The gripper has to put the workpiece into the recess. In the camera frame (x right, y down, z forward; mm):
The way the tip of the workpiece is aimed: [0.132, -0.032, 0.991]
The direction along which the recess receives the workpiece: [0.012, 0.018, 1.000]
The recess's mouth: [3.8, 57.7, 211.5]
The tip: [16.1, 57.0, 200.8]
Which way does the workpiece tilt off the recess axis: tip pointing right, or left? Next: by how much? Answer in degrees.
Right, 7°
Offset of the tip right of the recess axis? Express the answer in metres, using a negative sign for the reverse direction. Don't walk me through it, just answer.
+0.0124
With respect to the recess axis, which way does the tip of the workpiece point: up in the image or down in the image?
Up
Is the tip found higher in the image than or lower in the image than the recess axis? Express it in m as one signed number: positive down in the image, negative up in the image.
-0.0005
